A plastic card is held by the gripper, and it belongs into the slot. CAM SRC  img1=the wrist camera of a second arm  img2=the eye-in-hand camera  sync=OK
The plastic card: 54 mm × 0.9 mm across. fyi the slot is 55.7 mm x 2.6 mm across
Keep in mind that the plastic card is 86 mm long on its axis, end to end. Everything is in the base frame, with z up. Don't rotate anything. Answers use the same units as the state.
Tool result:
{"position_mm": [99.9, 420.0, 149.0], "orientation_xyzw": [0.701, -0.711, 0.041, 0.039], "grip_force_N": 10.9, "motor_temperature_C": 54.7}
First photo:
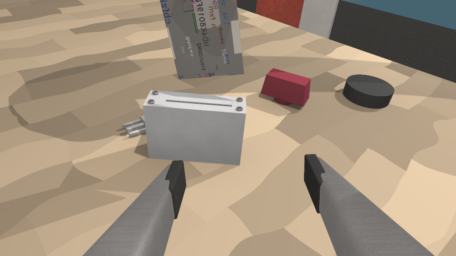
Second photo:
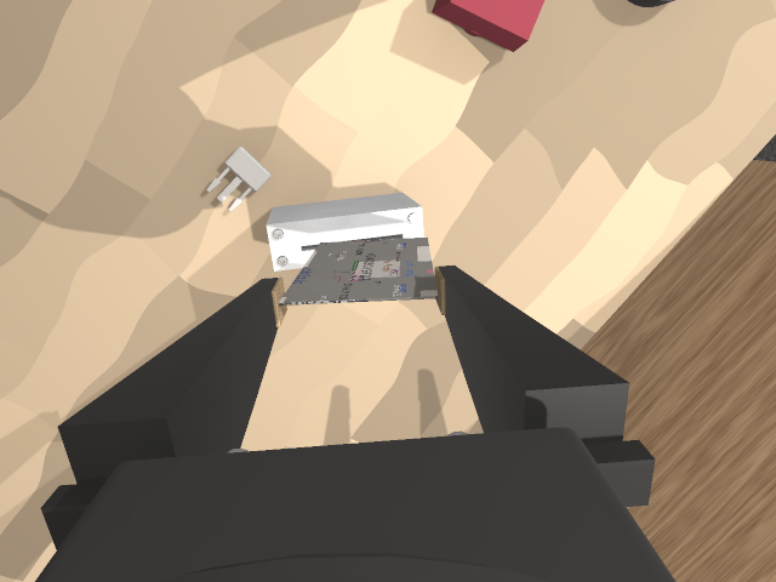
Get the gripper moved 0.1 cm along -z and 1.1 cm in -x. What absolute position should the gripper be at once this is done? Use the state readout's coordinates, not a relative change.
[88.9, 420.0, 148.0]

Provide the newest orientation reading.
[0.701, -0.711, 0.041, 0.039]
